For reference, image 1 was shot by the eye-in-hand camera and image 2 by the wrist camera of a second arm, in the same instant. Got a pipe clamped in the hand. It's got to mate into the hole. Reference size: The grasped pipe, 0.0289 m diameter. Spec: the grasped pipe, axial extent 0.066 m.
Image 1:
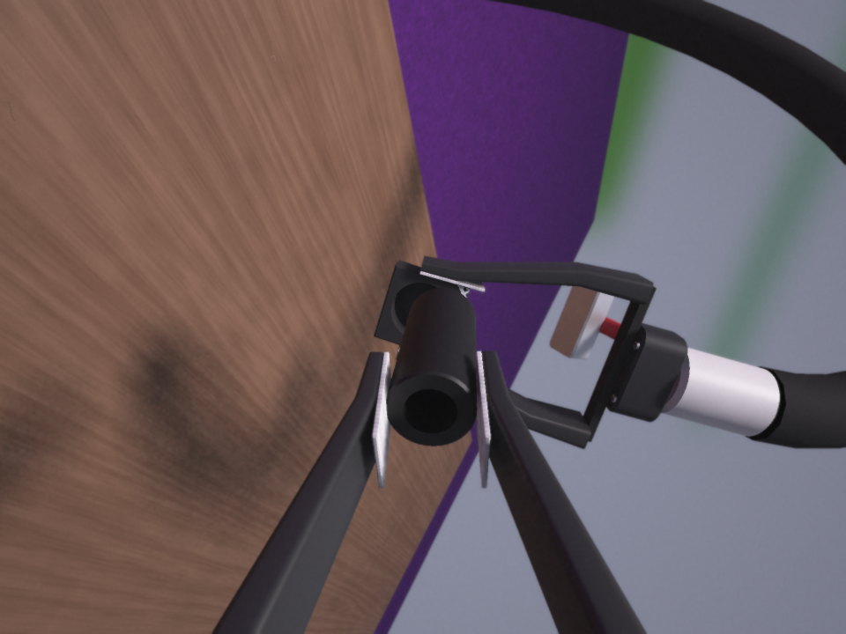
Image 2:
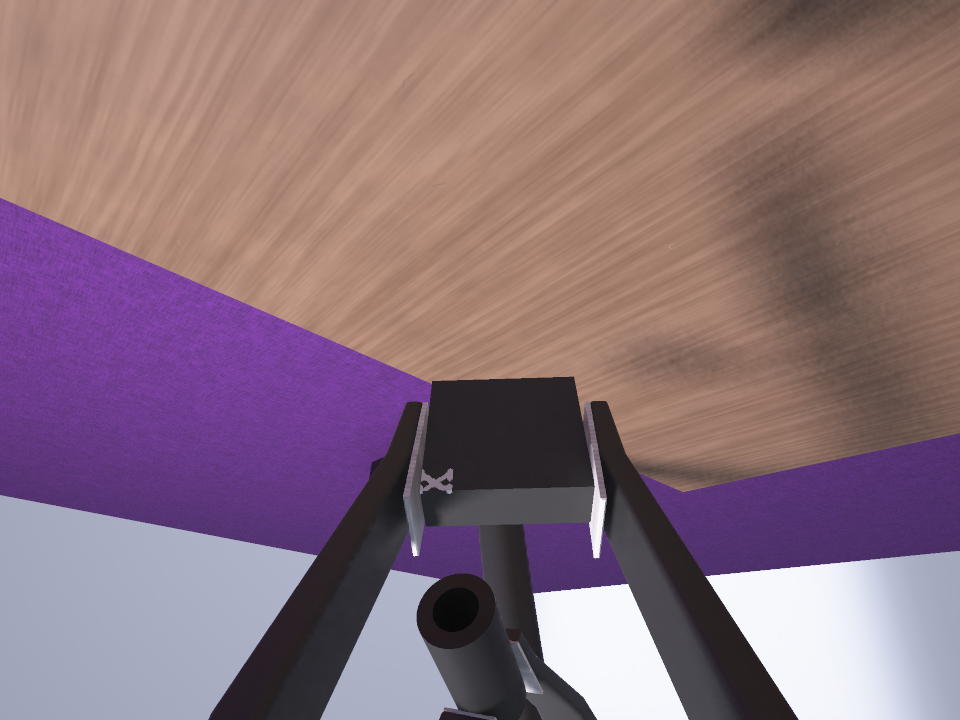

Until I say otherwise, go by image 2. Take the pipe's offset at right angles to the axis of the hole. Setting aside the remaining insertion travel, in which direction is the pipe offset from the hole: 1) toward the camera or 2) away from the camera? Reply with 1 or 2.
1
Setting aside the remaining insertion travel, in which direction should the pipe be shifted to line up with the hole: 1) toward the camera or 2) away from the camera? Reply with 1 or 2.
2
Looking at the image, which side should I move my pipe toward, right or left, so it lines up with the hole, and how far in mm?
Right, 19 mm
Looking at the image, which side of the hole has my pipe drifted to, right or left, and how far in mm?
Left, 19 mm
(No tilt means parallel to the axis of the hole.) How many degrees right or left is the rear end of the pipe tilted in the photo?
9° right.
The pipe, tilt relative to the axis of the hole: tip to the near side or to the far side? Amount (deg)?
5° to the far side
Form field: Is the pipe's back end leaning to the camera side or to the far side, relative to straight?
The back end leans 5° to the camera side.
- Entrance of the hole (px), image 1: (420, 311)
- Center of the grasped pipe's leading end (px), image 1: (442, 318)
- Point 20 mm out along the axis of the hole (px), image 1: (416, 321)
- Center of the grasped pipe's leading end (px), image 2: (455, 609)
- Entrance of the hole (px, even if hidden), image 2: (502, 465)
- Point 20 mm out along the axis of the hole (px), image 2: (503, 506)
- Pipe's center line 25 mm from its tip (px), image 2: (471, 646)
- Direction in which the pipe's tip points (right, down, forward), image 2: [-0.21, -0.81, -0.55]
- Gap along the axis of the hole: 63 mm
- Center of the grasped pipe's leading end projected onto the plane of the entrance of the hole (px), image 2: (439, 496)
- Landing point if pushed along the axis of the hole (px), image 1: (449, 288)
